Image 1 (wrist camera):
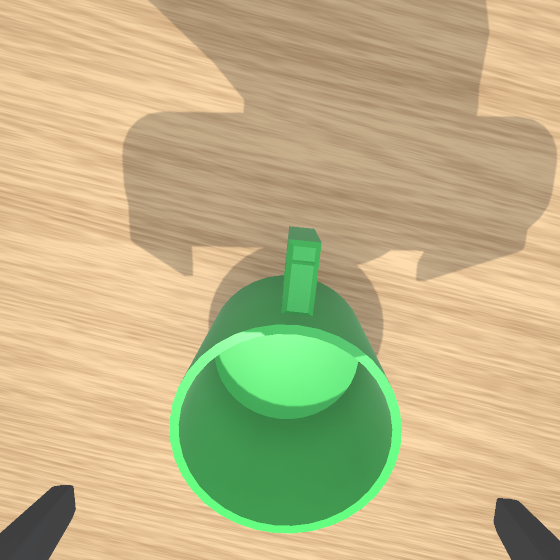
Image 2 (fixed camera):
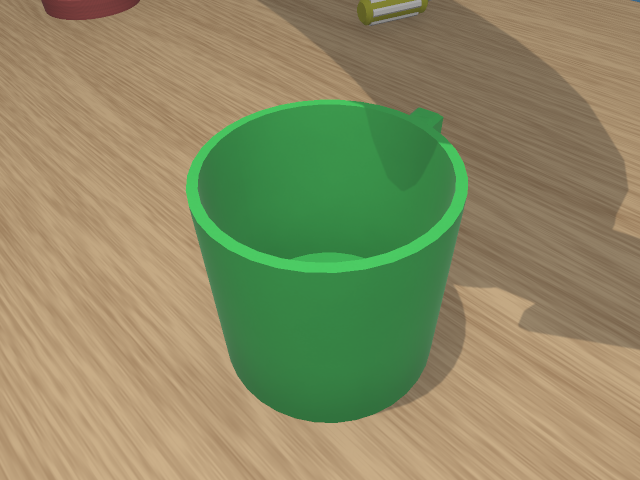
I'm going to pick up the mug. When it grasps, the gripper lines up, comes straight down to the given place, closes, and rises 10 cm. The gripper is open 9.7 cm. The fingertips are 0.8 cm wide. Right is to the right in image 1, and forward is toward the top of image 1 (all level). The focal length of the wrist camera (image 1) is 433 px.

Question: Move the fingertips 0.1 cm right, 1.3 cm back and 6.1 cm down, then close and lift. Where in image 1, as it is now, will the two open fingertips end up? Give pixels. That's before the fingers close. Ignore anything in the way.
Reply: (158, 411) and (417, 418)

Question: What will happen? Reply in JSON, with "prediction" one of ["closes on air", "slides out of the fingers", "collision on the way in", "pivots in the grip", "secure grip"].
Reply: {"prediction": "secure grip"}

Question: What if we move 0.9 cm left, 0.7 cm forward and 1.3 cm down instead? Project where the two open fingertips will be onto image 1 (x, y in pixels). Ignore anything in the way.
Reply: (60, 438) and (439, 449)

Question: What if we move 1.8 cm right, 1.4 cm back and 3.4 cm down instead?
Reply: (189, 460) and (498, 469)
